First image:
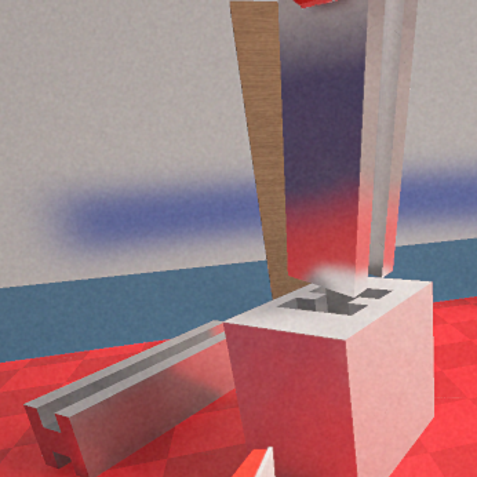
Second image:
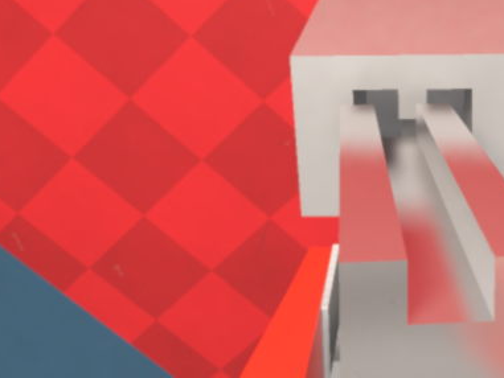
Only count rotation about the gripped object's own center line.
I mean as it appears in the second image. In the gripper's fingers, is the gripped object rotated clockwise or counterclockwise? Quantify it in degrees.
Counterclockwise, 1°
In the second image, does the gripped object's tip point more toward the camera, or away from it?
Away
